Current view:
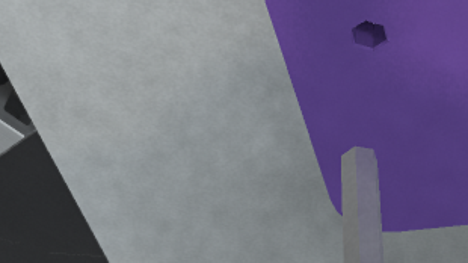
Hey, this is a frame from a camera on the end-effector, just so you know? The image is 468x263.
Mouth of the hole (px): [369, 36]
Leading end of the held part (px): [359, 157]
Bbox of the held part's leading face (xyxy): [341, 144, 376, 170]
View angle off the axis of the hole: 43°
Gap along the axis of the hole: 24.1 mm
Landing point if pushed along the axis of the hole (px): [367, 45]
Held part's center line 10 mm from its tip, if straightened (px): [354, 213]

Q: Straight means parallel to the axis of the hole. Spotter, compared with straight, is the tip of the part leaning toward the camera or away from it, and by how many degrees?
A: Away from the camera, 3°

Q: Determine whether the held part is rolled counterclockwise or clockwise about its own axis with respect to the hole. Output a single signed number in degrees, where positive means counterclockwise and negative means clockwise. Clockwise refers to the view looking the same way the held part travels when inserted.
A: 1

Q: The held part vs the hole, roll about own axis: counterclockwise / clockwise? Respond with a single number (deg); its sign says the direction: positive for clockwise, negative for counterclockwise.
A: -1

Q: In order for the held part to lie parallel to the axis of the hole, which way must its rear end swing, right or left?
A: Left

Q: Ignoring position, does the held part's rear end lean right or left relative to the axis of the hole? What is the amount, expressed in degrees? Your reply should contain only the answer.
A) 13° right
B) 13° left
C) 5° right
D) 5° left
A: C

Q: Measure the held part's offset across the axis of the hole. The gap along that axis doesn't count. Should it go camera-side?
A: Yes.

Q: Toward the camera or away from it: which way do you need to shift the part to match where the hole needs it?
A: Toward
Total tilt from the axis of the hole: 6°
